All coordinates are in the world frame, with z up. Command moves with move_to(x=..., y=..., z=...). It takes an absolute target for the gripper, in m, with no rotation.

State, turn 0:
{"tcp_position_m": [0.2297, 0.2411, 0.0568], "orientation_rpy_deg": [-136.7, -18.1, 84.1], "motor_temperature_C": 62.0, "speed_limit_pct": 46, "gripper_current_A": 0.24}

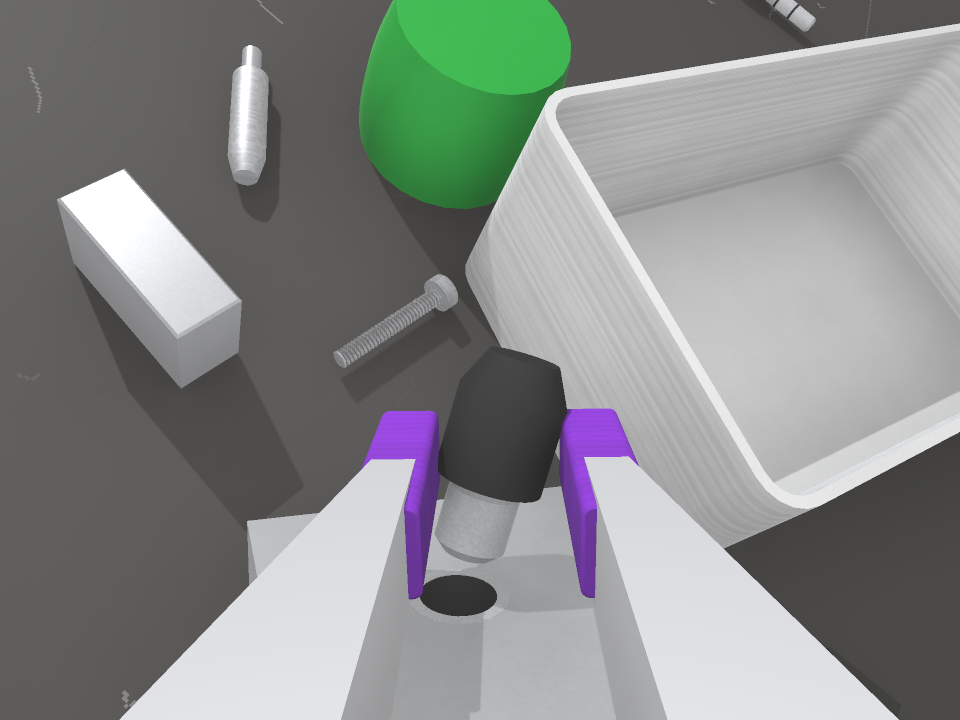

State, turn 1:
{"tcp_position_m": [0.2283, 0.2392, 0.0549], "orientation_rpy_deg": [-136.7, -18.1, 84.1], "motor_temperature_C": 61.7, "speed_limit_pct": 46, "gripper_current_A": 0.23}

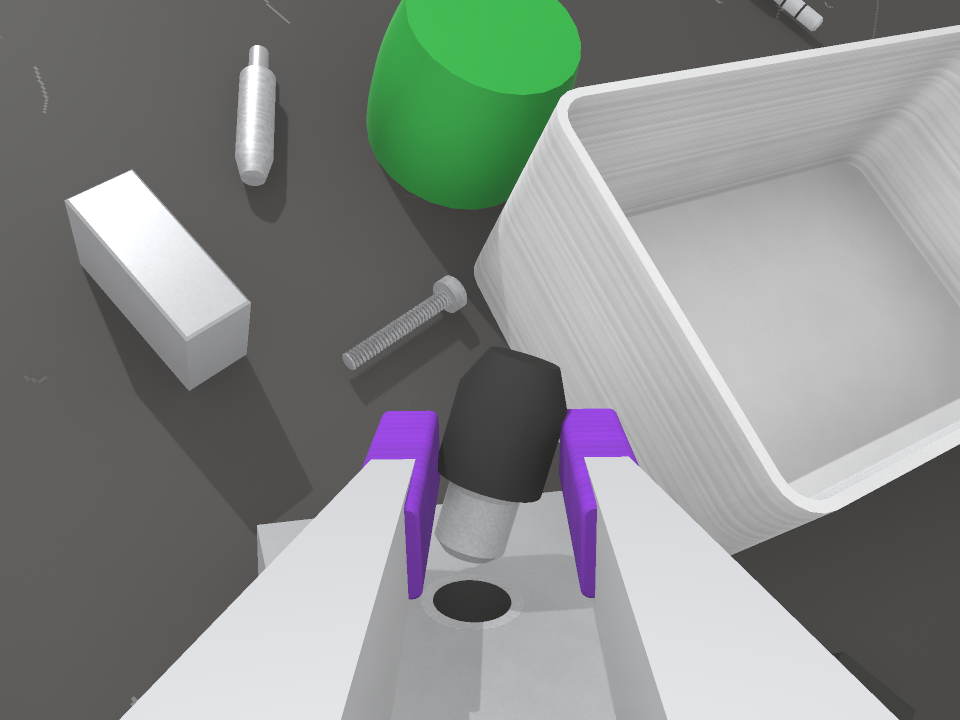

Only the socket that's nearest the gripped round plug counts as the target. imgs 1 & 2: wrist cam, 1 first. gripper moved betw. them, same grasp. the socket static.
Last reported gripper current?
0.23 A
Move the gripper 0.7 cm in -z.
move_to(x=0.2283, y=0.2392, z=0.0479)
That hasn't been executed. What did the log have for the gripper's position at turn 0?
[0.2297, 0.2411, 0.0568]
